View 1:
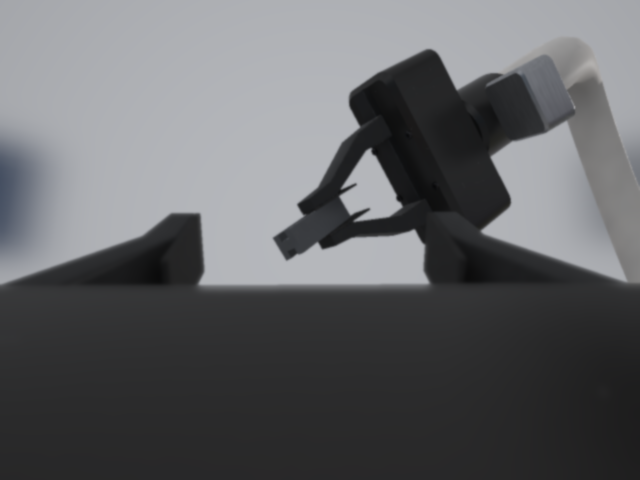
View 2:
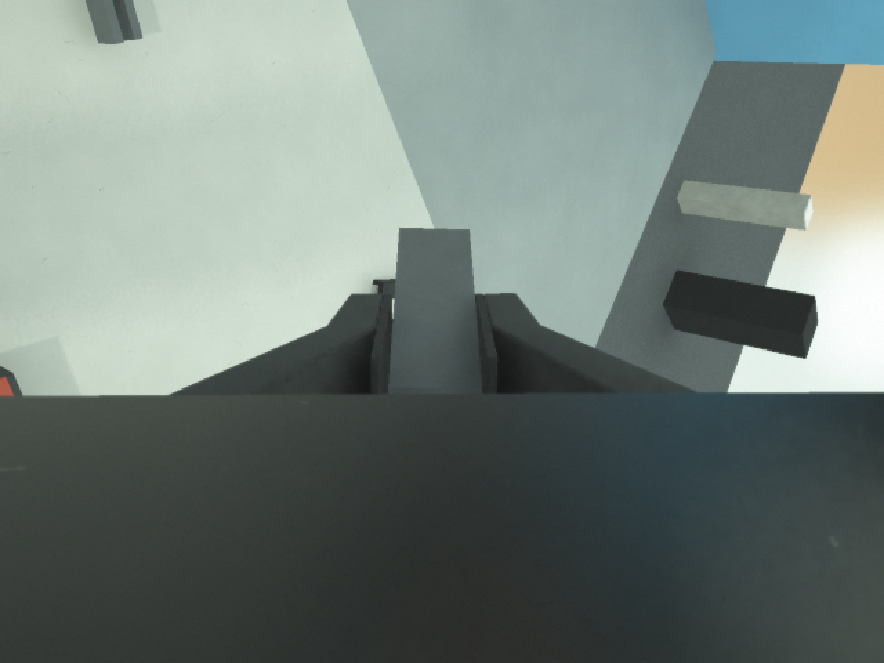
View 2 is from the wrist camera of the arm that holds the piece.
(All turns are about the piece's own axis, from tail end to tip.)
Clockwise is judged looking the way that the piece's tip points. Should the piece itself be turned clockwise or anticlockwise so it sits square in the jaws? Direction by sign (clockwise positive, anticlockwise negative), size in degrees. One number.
-2

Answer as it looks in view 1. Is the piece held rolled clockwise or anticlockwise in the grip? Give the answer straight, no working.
Anticlockwise
